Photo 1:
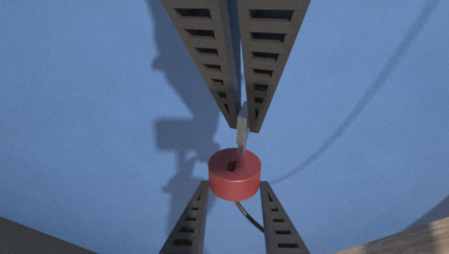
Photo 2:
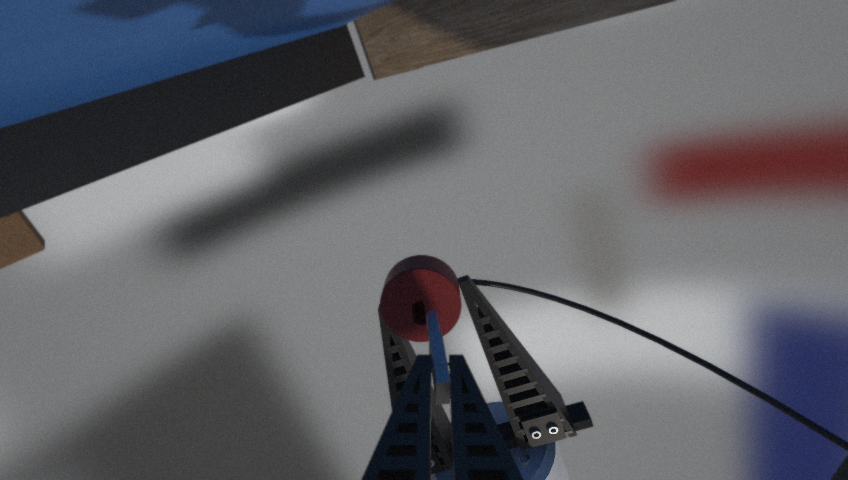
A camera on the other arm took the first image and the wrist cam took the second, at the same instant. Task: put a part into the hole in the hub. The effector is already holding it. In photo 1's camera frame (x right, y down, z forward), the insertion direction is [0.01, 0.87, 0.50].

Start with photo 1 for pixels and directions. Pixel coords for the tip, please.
(242, 149)

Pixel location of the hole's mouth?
(231, 165)

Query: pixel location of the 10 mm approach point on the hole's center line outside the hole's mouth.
(231, 152)

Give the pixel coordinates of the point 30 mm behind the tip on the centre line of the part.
(245, 114)

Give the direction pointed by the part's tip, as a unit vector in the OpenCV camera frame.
[0.01, 0.66, 0.75]

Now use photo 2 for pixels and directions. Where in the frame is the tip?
(431, 318)

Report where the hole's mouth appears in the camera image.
(418, 313)

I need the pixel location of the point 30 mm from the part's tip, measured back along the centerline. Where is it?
(441, 383)

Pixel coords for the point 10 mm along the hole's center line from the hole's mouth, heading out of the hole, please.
(417, 325)

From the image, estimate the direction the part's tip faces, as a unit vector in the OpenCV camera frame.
[-0.10, -0.57, 0.82]

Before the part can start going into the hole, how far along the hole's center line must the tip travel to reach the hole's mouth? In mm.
11 mm

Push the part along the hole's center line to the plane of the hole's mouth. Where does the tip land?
(431, 305)

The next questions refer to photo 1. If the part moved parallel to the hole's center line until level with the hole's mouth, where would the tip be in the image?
(241, 164)

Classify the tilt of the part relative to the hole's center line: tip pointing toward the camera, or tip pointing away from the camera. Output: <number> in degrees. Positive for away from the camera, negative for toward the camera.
+19

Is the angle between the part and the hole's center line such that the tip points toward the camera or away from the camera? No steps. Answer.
away

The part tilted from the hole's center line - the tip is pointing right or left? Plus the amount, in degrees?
left, 1°

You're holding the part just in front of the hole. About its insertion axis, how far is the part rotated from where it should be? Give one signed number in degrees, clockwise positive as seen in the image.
+6°

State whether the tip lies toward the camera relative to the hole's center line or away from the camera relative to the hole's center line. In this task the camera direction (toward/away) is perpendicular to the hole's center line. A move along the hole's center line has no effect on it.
away

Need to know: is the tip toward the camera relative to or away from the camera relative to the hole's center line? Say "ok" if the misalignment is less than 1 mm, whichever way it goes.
away

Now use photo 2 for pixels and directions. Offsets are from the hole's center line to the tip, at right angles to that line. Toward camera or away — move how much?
4 mm away from the camera.

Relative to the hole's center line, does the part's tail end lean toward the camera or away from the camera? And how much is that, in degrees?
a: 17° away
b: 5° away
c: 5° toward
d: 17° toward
a

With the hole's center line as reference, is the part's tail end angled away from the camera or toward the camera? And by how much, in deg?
away, 17°
